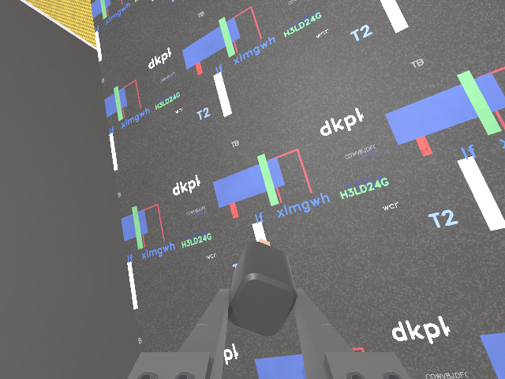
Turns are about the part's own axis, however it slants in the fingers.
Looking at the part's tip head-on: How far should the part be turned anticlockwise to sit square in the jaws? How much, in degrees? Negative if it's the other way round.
-23
